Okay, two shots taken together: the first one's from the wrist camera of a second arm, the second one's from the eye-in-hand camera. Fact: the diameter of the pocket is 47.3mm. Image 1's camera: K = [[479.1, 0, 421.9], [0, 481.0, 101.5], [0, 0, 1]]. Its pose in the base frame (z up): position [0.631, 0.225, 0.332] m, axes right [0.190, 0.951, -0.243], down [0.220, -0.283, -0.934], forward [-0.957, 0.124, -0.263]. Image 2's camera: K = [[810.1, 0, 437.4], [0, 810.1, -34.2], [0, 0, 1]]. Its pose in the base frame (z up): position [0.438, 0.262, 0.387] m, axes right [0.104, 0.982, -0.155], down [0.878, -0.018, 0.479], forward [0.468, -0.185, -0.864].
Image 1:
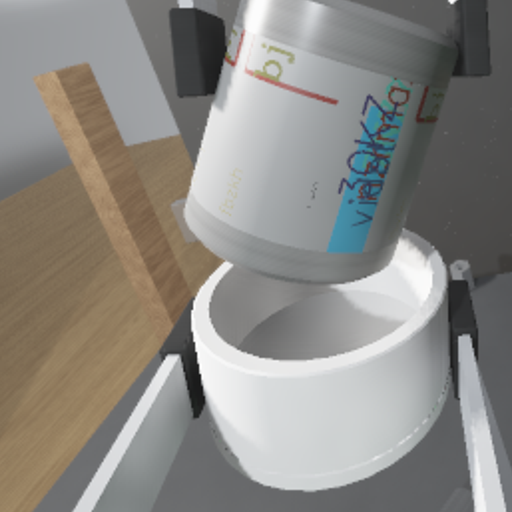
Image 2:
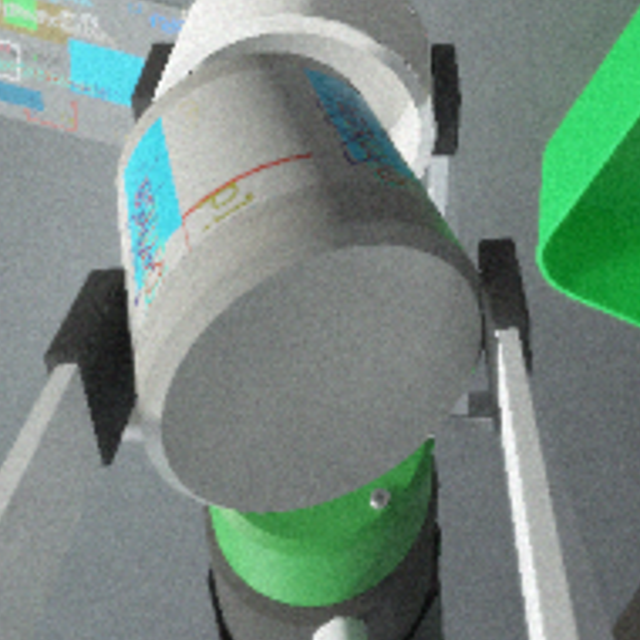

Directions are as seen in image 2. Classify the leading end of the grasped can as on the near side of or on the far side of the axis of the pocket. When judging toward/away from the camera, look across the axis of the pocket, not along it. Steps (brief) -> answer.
Image 2: leading end at (252, 161), pocket at (295, 136)
Image 1: leading end at (293, 232), pocket at (325, 278)
Let g be the gap along the axis, d the offset away from image 2's camera, and s the offset to the right in image 2
s ≈ -6.8 mm
In image 2 it looks 5.3 mm out along the axis: 0.65 g + 0.76 d + 0.02 s = 5.3
In image 1 it looks 10.5 mm out along the axis: 0.84 g - 0.5 d - 0.21 s = 10.5
Solving: g = 10.0 mm, d = -1.4 mm
So: Near side

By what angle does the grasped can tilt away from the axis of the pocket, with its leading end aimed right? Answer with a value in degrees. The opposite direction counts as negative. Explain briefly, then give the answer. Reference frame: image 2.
Leading end at (252, 161)
50 mm back along its center line: (333, 382)
If it were straight, that would be at (191, 441)
The difference has a component of 128.2 px right
At about 8.16 px/mm, that's 128.2 / 8.16 = 15.7 mm
Its tail end leans asin(15.7 / 50) = 18° that way, so its leading end points left
So: -18

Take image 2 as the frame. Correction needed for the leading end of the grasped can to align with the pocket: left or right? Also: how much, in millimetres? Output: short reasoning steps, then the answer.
Leading end at (252, 161), pocket at (295, 136)
Gap along the axis ≈ 10.0 mm
Pushed straight in, it lands at (260, 125)
Its miss has a component of 36.5 px left
Scale that way ≈ 5.36 px/mm
Offset = 36.5 / 5.36 = 6.8 mm
So: 6.8 mm right

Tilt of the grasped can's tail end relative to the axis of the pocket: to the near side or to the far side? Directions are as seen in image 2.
Near side
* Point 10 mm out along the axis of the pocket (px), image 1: (321, 236)
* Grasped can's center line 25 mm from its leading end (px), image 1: (325, 124)
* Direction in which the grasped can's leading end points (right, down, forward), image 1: [-0.30, 0.95, 0.10]
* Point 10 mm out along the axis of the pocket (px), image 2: (289, 173)
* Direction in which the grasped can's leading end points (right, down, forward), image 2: [-0.40, -0.34, 0.85]
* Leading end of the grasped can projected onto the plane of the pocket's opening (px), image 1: (298, 272)
